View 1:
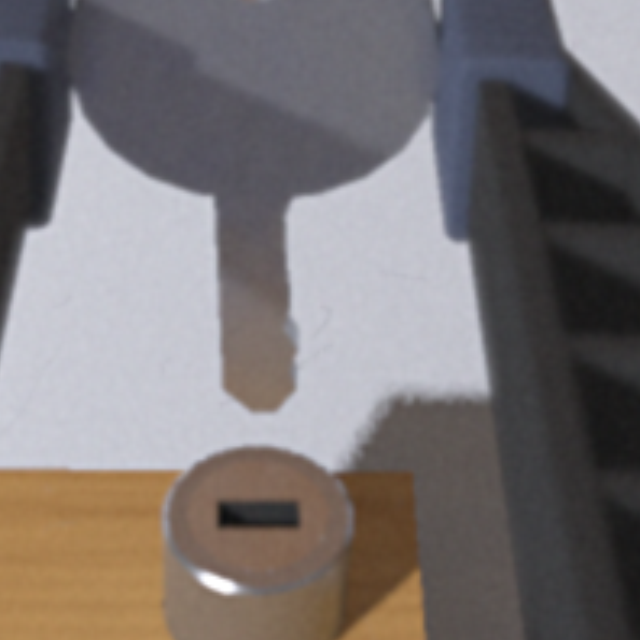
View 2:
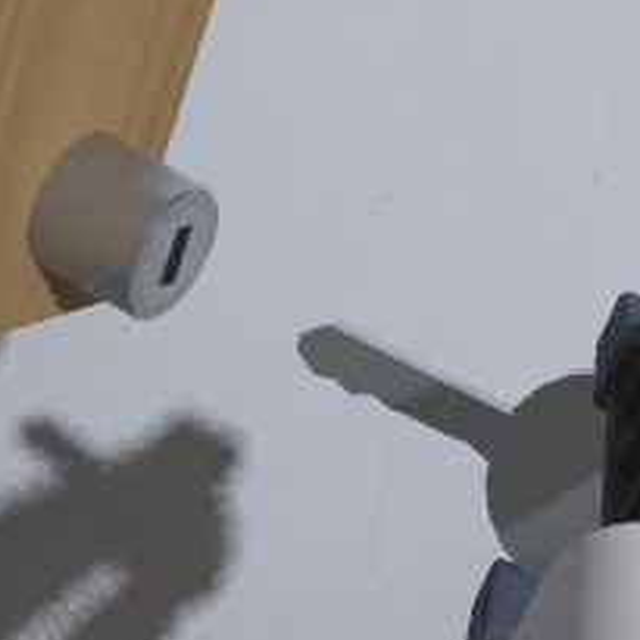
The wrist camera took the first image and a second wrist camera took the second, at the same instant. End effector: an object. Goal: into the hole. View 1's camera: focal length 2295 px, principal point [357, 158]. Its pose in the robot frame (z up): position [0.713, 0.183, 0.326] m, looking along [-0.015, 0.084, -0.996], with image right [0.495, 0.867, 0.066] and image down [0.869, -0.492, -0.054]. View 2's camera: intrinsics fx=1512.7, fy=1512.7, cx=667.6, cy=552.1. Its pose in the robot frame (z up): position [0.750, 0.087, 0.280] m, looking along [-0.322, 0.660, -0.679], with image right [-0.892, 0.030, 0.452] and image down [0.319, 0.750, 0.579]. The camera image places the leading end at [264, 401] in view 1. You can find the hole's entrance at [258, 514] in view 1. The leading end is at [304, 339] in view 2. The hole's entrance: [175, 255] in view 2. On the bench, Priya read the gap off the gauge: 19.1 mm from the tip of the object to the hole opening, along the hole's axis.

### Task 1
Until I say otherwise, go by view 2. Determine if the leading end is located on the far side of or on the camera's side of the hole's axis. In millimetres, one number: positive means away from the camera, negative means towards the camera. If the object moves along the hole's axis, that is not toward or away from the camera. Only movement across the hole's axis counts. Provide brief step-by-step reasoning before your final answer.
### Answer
View 2: leading end at [304, 339], hole at [175, 255]
View 1: leading end at [264, 401], hole at [258, 514]
Let g be the gap along the axis, d the offset away from view 2's camera, and s the offset downward in view 2
s ≈ 1.2 mm
In view 2 it looks 16.3 mm out along the axis: 0.91 g + 0.41 d = 16.3
In view 1 it looks 9.6 mm out along the axis: 0.63 g + 0.73 d - 0.28 s = 9.6
Solving: g = 19.3 mm, d = -3.0 mm
Final answer: -3.0

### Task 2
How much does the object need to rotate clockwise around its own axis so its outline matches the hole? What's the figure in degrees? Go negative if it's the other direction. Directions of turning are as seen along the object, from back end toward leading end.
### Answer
-1

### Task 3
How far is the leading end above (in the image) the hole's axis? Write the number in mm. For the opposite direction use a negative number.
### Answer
-1.2

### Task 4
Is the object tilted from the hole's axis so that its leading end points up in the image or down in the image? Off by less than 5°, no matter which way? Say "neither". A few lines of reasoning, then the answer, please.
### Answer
Leading end at [304, 339]
30 mm back along its center line: [535, 455]
If it were straight, that would be at [531, 465]
The difference has a component of 11.0 px up in the image
At about 8.84 px/mm, that's 11.0 / 8.84 = 1.2 mm
Its back end leans asin(1.2 / 30) = 2° that way, so its leading end points down in the image
Final answer: neither
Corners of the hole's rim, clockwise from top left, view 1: [216, 499], [299, 500], [300, 529], [216, 529]
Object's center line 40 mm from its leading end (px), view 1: [254, 40]
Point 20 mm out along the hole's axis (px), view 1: [264, 368]
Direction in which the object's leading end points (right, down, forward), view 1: [-0.01, 0.74, 0.67]
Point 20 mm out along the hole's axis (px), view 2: [322, 337]
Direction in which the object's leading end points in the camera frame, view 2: [-0.89, -0.45, 0.07]
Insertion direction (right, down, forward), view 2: [-0.87, -0.49, 0.05]
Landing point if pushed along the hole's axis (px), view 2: [161, 259]
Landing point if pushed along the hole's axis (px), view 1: [258, 541]
